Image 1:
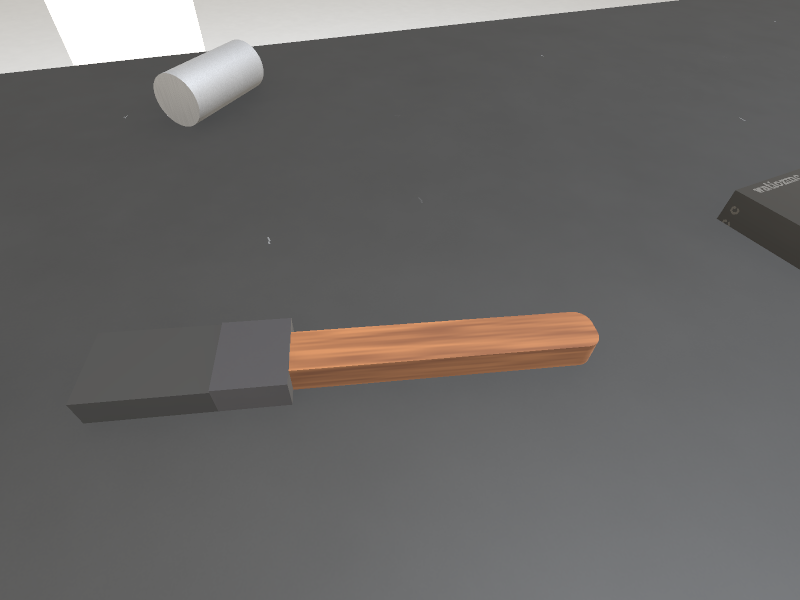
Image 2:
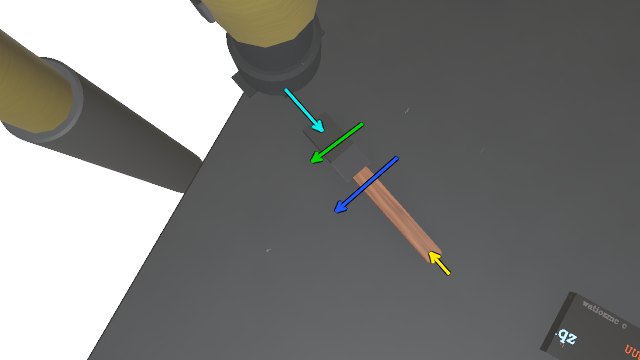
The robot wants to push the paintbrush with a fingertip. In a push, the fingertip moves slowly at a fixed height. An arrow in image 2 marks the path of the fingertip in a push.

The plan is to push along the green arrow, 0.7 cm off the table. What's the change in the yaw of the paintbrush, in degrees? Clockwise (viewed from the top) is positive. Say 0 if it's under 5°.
-26

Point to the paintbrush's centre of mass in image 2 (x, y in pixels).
(366, 181)
